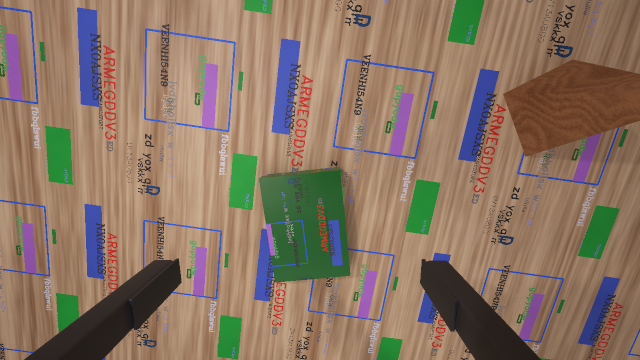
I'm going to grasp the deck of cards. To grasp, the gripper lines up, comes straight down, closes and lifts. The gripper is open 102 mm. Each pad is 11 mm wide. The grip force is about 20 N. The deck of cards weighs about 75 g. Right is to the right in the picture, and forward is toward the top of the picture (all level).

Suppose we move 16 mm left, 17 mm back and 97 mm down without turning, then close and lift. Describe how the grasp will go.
It's held firmly, and lifts cleanly.

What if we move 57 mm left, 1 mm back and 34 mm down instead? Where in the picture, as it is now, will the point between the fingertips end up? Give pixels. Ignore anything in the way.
[203, 238]

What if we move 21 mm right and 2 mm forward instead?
[350, 266]
